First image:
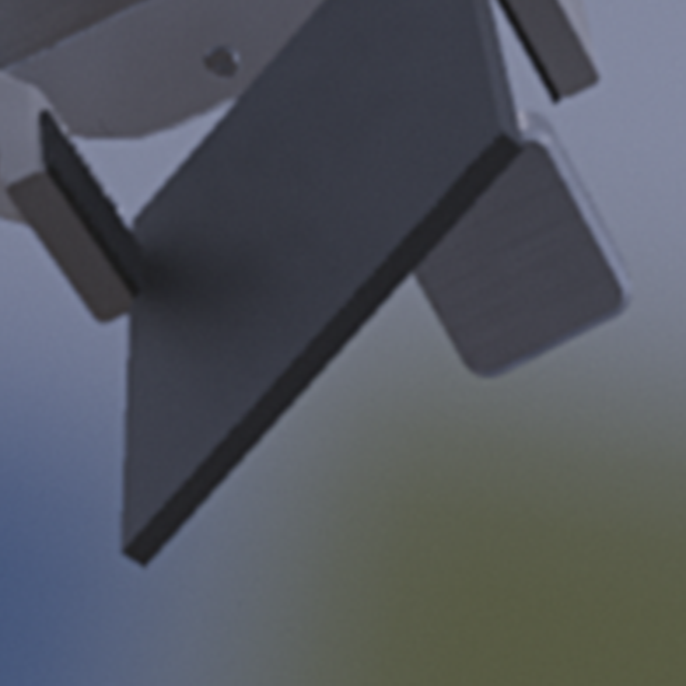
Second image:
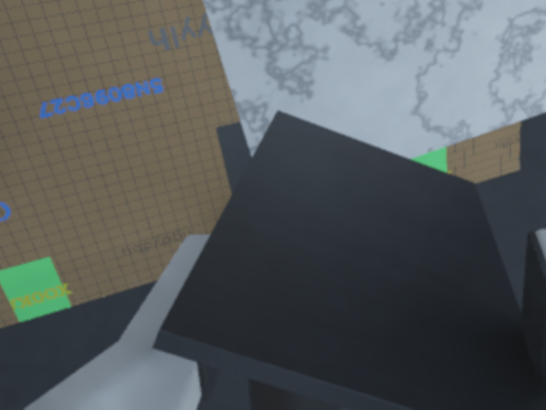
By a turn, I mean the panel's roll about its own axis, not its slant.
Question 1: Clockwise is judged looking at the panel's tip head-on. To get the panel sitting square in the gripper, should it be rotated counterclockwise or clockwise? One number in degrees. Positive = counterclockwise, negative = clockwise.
-22.6
